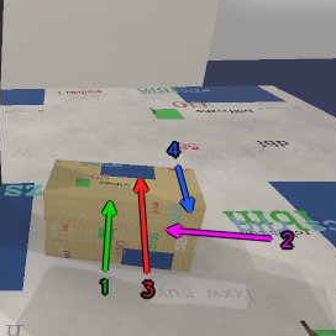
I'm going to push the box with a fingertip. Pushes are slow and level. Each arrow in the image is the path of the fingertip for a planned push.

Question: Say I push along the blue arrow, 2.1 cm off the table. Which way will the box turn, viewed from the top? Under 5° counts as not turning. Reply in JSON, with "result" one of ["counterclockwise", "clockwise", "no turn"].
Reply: {"result": "clockwise"}

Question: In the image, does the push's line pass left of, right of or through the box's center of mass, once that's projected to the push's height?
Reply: Right of it

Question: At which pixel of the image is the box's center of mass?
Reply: [118, 212]

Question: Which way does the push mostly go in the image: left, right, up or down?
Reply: down

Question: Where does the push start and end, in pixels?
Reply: From [178, 167] to [189, 210]
